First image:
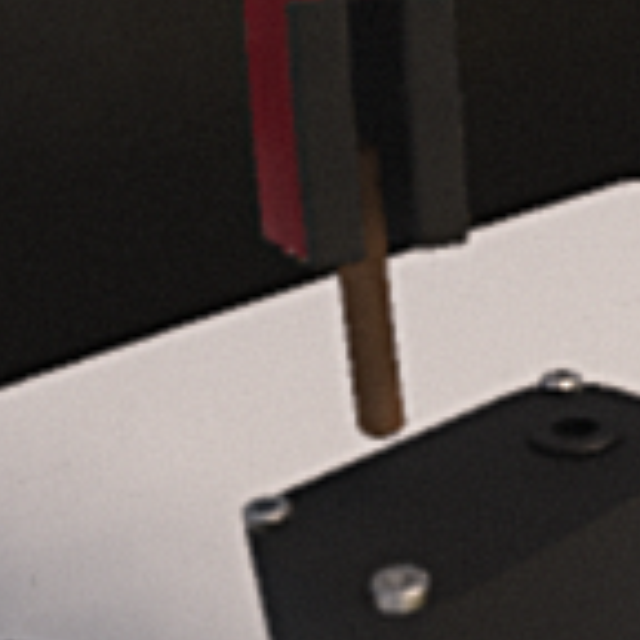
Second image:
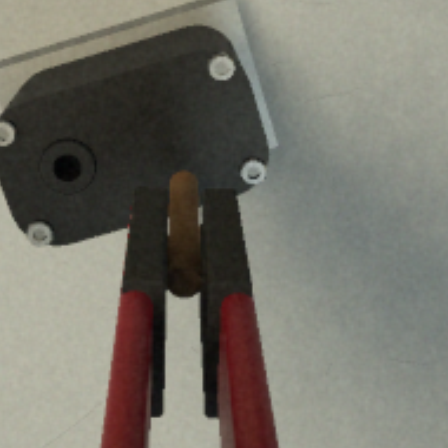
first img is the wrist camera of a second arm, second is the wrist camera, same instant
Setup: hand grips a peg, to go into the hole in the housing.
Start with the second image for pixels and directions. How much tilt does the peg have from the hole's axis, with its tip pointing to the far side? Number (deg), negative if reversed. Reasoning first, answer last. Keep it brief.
Tip at (184, 181)
30 mm back along its center line: (184, 260)
If it were straight, that would be at (189, 246)
The difference has a component of 15.8 px to the far side
At about 4.89 px/mm, that's 15.8 / 4.89 = 3.2 mm
Its back end leans asin(3.2 / 30) = 6° that way, so its tip points to the near side
=> -6
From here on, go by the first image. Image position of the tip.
(382, 434)
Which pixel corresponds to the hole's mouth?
(575, 427)
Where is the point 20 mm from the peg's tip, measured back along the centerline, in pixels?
(364, 282)
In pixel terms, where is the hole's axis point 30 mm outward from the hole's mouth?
(562, 219)
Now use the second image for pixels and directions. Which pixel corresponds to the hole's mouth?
(67, 168)
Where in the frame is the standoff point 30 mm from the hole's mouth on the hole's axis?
(46, 227)
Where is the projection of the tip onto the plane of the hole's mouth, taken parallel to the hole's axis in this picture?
(183, 171)
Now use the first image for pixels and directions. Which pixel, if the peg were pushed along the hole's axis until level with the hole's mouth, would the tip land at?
(388, 476)
